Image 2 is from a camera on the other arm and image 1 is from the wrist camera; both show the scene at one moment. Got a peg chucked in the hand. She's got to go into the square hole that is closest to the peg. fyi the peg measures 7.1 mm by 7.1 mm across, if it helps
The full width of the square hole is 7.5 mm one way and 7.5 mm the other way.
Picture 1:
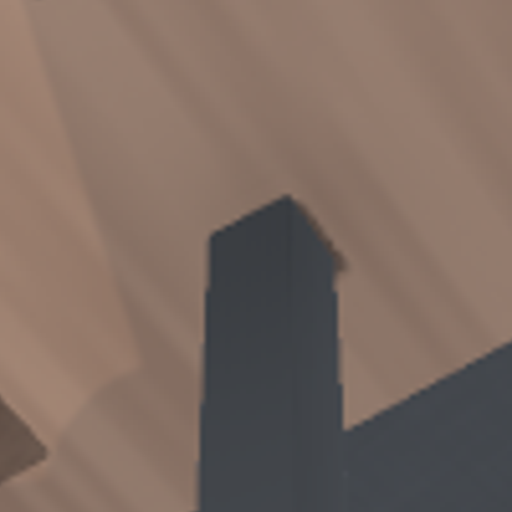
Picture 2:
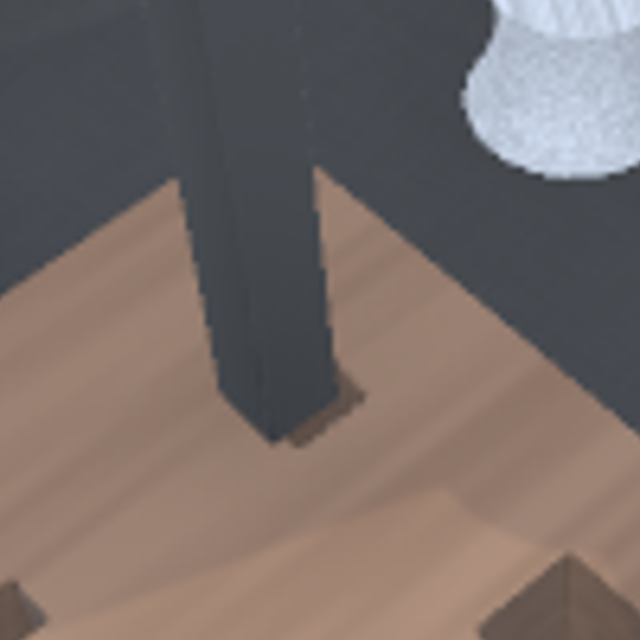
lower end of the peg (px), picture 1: (272, 246)
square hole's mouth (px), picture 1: (282, 260)
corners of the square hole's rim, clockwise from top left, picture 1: (214, 249), (297, 201), (349, 270), (267, 316)
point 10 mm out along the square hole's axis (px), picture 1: (290, 335)
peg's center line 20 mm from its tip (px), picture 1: (272, 406)
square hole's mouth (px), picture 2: (303, 392)
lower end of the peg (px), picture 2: (279, 396)
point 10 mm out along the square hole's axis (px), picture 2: (294, 318)
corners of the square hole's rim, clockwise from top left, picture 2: (239, 391), (308, 340), (368, 393), (298, 446)
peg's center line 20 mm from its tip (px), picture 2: (256, 249)
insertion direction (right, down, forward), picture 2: [-0.01, 0.50, 0.86]
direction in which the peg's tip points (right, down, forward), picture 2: [-0.01, 0.46, 0.89]
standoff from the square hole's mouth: 1 mm
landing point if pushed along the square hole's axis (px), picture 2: (280, 404)
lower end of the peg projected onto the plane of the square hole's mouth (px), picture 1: (271, 238)
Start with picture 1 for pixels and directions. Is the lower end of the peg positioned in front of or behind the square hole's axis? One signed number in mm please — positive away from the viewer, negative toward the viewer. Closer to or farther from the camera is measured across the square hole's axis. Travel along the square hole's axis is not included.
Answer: -2
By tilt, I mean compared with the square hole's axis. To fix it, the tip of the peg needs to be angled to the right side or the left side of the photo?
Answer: It needs to be angled to the left side.
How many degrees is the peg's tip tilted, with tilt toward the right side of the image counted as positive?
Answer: 3°
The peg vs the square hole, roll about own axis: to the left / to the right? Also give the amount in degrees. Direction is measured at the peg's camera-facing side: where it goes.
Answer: right, 1°
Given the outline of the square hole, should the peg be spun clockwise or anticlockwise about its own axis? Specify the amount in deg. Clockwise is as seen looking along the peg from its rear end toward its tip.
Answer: anticlockwise, 1°
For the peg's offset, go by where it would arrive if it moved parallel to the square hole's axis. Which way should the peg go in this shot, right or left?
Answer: It should go right.
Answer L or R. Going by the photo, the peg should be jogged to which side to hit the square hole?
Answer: R
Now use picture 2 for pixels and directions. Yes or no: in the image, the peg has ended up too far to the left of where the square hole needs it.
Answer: Yes
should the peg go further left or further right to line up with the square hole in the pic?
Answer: further right
